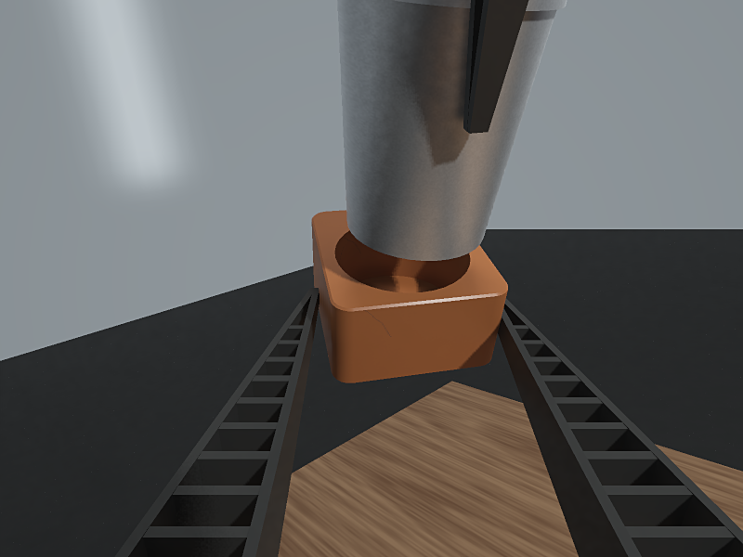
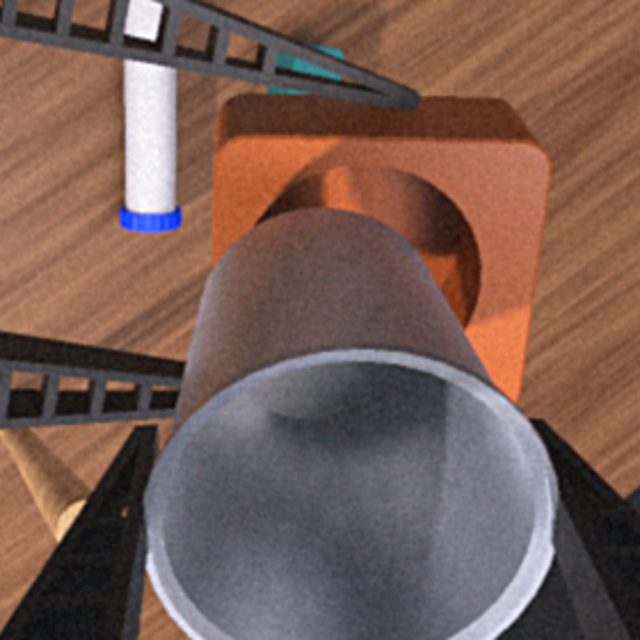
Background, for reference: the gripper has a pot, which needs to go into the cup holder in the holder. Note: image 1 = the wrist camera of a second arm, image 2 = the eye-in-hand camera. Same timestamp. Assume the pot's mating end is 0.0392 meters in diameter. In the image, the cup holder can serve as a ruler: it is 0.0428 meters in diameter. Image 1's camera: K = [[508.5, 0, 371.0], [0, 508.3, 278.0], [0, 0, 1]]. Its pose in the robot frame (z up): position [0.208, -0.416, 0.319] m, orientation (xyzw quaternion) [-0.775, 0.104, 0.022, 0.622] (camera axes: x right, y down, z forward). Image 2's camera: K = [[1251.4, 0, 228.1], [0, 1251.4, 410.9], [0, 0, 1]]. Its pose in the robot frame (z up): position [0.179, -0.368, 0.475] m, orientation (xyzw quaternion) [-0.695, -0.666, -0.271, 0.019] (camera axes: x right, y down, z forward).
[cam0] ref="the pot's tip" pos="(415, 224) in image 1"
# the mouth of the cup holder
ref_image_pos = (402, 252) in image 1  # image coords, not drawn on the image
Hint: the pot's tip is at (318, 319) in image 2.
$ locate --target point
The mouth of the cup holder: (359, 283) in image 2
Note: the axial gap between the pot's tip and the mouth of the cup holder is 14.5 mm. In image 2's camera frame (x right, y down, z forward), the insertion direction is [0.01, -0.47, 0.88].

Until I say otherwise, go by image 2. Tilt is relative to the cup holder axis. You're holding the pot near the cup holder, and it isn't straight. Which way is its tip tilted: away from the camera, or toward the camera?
toward
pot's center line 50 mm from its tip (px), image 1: (440, 34)
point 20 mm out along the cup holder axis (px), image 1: (407, 194)
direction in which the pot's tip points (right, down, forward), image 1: [-0.07, 0.82, 0.56]
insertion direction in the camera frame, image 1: [-0.03, 0.81, 0.58]
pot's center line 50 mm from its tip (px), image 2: (342, 488)
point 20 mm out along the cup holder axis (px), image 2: (369, 330)
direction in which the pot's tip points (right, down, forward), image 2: [0.00, -0.51, 0.86]
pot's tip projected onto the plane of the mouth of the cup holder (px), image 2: (313, 285)
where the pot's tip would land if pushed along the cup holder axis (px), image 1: (411, 266)
